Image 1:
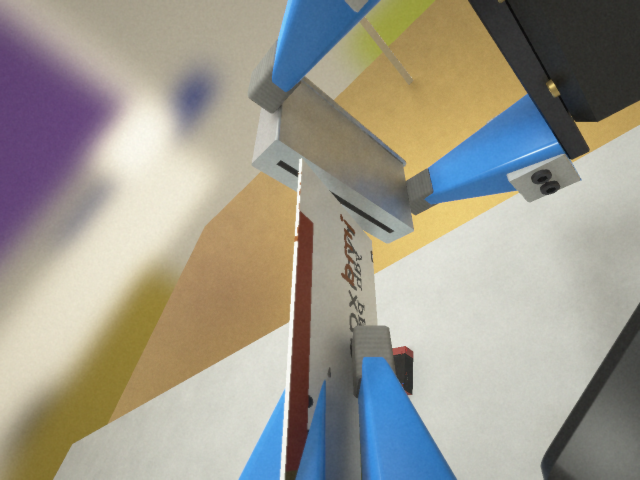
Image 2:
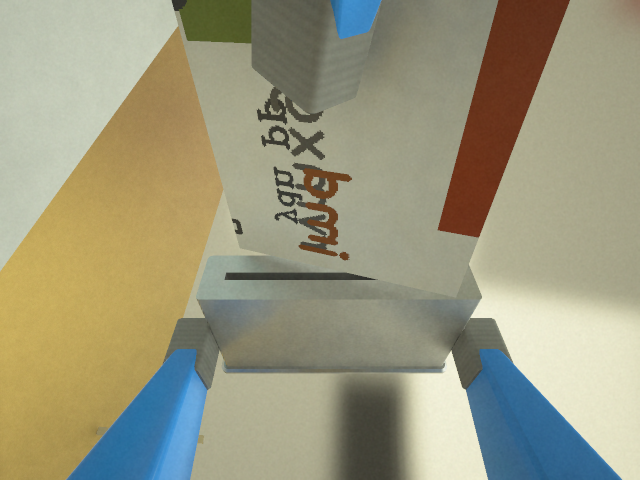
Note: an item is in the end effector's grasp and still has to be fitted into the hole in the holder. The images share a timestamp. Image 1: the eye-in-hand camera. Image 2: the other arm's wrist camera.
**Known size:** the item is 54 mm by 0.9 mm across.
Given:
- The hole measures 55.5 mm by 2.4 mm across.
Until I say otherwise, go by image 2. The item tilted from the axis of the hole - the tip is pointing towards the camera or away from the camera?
towards

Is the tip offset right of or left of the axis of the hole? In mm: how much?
0 mm

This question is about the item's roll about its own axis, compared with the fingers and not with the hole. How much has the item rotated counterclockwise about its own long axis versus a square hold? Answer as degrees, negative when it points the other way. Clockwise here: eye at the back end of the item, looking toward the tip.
28

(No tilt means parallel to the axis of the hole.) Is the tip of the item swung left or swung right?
It's swung right.

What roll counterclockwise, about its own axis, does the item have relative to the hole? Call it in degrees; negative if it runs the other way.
-19
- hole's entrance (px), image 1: [342, 201]
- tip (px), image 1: [342, 206]
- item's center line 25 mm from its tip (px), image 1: [343, 273]
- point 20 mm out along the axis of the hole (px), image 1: [344, 251]
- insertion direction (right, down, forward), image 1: [0.01, -0.84, 0.54]
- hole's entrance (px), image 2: [338, 276]
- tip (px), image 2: [338, 269]
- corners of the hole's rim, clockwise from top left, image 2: [226, 272], [449, 272], [451, 280], [224, 280]
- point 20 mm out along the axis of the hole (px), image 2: [341, 214]
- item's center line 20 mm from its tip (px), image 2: [338, 202]
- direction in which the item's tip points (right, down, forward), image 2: [0.04, 0.74, 0.67]
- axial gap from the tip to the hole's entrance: 2 mm
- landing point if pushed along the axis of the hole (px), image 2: [338, 275]
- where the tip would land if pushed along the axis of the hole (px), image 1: [341, 202]

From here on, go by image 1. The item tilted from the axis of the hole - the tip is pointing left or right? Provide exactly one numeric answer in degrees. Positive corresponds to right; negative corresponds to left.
0
